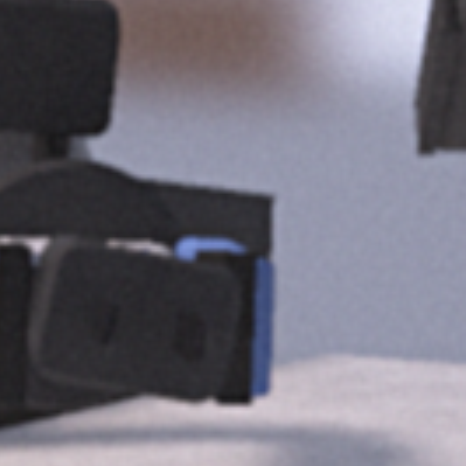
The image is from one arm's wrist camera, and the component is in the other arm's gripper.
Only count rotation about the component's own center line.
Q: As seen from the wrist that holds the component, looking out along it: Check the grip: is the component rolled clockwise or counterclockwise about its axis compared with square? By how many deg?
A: Counterclockwise, 10 deg

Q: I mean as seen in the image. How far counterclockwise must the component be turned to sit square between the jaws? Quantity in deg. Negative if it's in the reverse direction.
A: 10

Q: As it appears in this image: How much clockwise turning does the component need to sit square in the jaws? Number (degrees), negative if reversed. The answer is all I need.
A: -10

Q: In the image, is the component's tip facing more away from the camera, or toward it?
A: Toward
